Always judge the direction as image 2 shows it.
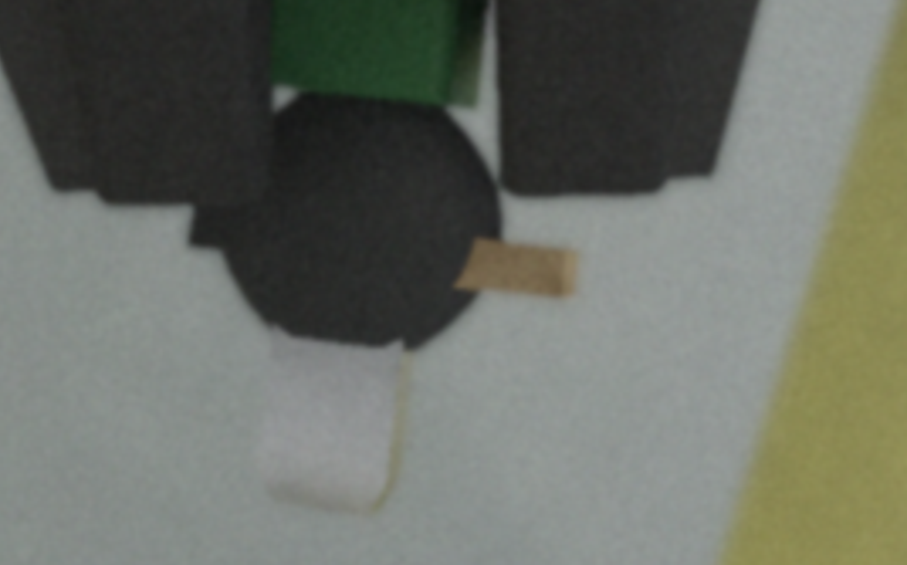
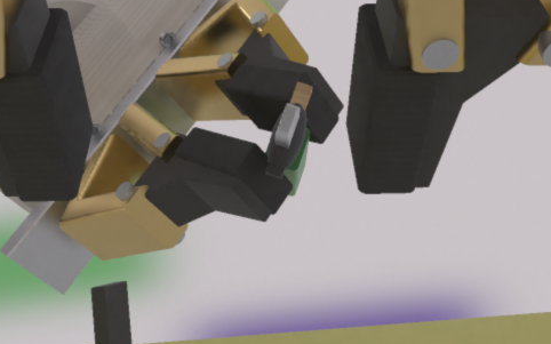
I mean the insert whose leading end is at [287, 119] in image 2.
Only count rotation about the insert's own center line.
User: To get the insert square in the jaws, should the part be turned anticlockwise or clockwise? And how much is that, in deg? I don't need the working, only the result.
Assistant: 14° clockwise
